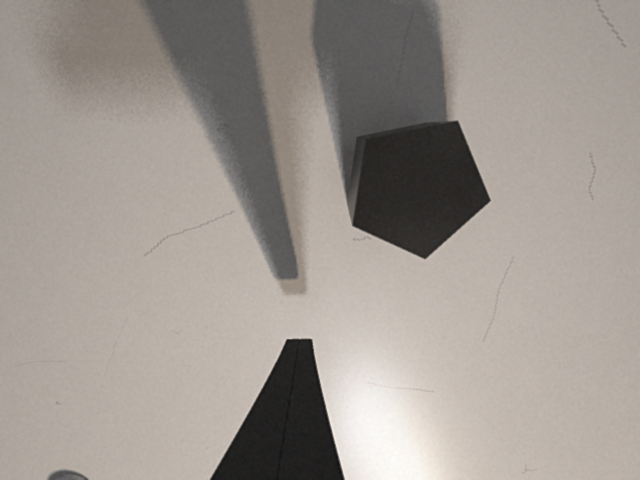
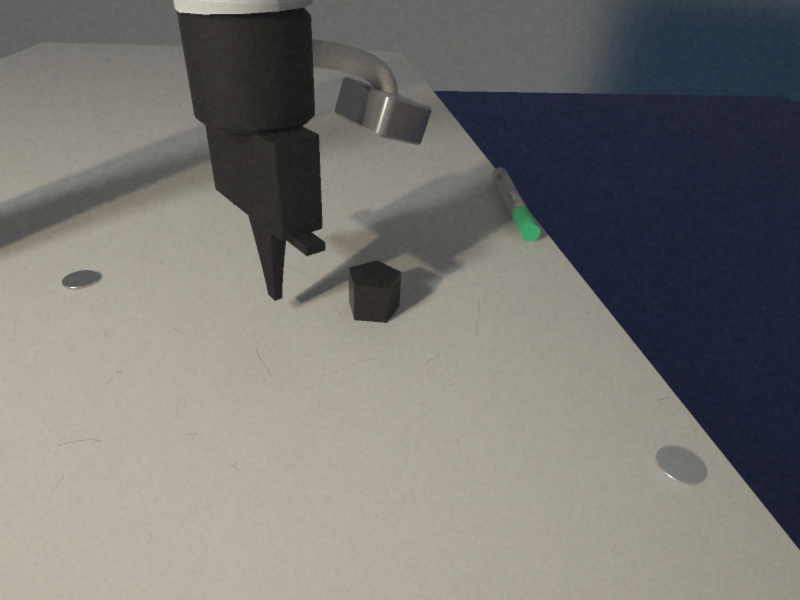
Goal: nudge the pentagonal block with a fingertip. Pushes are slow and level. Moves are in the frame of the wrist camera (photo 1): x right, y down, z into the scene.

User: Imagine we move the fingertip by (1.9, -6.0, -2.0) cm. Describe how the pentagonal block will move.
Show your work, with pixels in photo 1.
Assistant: The push goes from (299, 344) to (358, 164).
In photo 1, it goes mostly up.
The center of mass is at (405, 183).
The push's line passes left of the center of mass.
Pushing up, left of the center of mass, turns it clockwise.
Answer: It slides, and turns clockwise by about 40° (seen from above).
